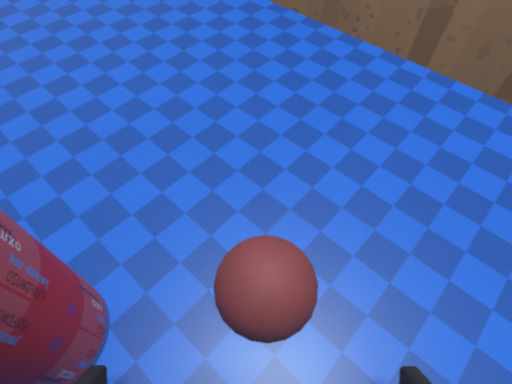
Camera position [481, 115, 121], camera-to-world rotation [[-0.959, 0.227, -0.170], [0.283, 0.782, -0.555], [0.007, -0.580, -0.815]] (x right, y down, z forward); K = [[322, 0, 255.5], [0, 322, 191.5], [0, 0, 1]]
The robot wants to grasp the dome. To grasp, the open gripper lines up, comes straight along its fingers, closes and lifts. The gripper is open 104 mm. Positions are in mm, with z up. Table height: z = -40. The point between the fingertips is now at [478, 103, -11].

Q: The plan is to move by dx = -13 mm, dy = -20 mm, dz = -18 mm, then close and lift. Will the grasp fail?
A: Yes.
